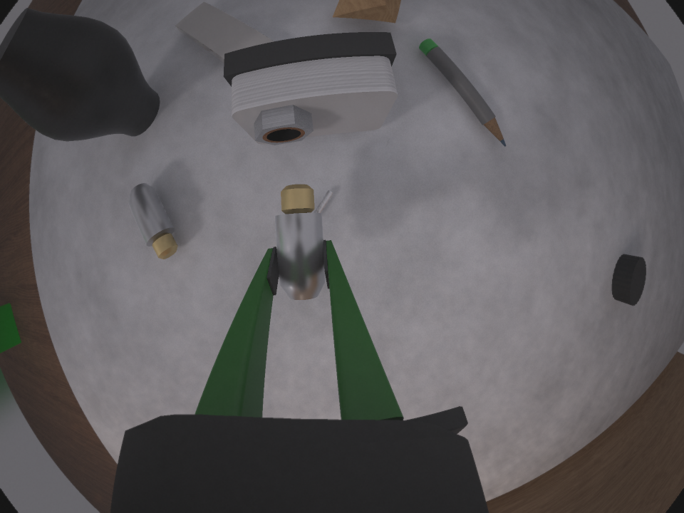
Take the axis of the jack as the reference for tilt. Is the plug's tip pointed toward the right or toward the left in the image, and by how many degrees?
Toward the right, 5°
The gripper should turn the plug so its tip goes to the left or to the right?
So the tip goes to the left.
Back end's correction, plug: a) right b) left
a
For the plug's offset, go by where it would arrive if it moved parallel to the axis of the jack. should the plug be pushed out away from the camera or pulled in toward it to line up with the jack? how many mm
pulled in toward the camera, 3 mm
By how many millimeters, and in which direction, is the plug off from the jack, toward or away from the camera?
3 mm away from the camera
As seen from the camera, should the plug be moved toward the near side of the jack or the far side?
near
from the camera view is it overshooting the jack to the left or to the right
to the right
